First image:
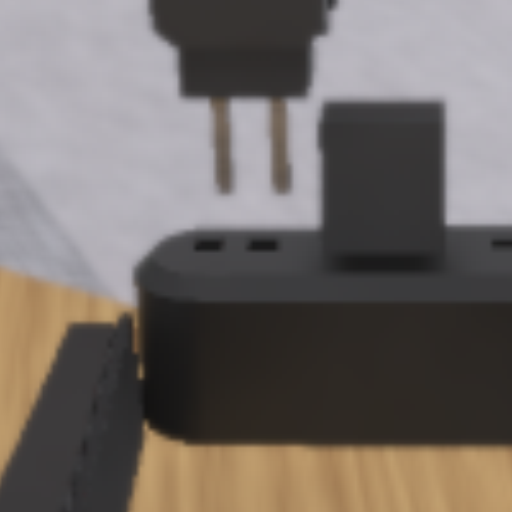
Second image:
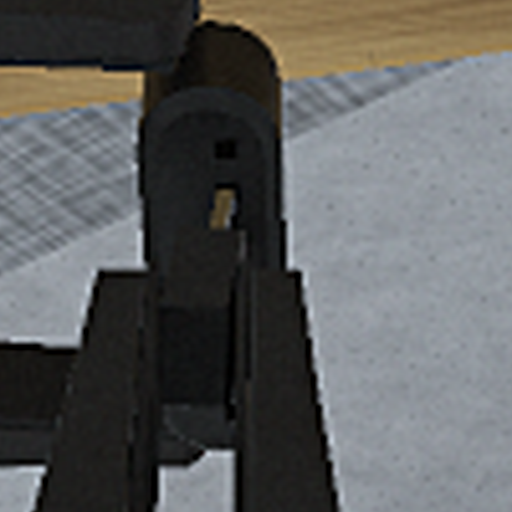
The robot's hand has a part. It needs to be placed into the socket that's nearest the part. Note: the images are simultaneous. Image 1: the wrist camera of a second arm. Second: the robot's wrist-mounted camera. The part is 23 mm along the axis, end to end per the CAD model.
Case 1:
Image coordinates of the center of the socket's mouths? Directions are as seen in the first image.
[235, 243]
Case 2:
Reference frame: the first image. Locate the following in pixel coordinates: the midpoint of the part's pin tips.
[254, 190]
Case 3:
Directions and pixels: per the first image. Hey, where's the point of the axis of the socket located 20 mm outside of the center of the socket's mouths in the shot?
[226, 32]
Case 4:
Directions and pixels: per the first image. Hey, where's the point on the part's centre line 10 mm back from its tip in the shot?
[248, 88]
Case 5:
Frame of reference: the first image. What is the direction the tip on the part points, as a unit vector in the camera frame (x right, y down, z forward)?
[0.02, 0.89, 0.46]
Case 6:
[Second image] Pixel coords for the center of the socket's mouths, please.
[225, 173]
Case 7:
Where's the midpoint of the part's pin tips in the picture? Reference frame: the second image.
[226, 217]
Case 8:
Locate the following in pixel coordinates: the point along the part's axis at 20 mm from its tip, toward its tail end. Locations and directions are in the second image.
[198, 338]
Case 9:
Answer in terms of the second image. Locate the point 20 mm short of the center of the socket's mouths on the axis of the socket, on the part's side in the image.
[222, 288]
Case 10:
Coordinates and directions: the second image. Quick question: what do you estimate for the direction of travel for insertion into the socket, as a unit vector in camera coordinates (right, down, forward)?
[0.04, -0.48, 0.88]
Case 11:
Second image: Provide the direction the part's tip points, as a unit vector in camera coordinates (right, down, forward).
[0.15, -0.48, 0.87]
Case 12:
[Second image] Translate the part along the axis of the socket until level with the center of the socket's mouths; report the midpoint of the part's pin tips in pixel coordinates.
[227, 190]
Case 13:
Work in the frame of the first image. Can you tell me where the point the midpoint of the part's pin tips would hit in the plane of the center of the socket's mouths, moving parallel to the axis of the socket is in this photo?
[256, 242]
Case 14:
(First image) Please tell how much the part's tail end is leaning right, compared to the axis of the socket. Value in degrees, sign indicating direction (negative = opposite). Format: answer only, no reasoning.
-1
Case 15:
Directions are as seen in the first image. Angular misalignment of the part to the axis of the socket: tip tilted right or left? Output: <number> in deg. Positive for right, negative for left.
1
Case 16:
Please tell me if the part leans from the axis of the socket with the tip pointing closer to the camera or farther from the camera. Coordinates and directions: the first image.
farther
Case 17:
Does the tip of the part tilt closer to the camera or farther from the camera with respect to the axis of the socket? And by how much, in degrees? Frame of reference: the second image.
0°
